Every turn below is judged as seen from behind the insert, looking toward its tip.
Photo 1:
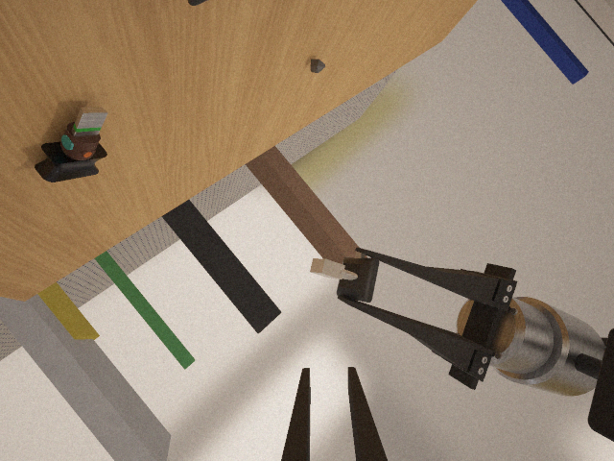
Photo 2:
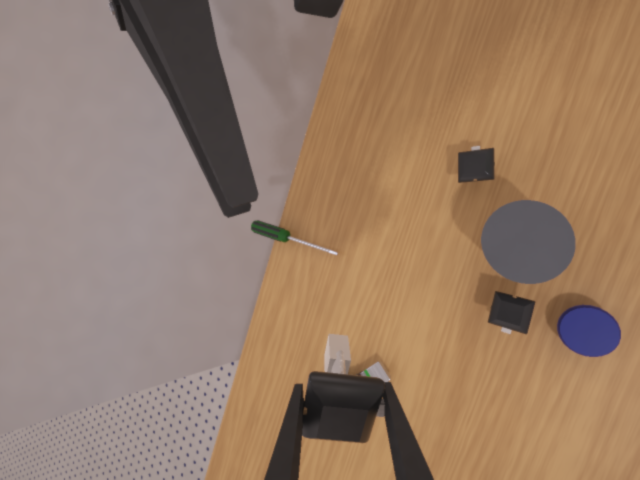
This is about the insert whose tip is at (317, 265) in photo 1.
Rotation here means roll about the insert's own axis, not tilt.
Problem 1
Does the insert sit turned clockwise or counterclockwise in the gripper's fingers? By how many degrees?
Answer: clockwise, 11.0°
